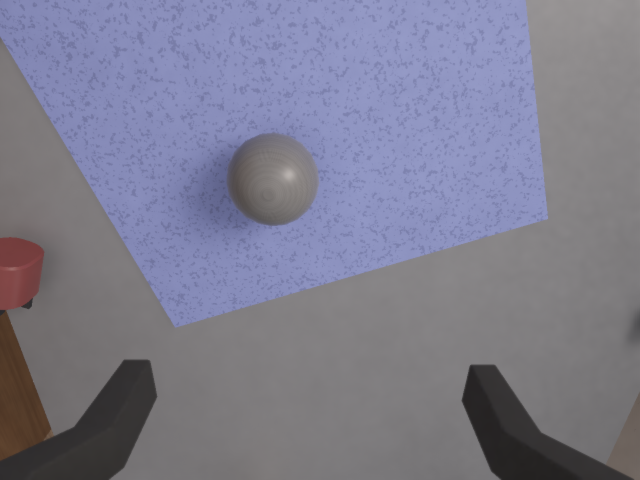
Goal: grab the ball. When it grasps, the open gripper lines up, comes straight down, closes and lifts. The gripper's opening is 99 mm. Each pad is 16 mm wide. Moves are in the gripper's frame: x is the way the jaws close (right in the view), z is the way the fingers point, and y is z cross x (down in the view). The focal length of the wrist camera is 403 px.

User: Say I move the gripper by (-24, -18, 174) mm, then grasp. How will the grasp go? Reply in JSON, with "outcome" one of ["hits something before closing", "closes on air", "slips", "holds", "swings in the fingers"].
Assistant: {"outcome": "holds"}

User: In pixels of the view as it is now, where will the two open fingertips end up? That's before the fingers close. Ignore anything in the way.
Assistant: (208, 172) and (352, 175)
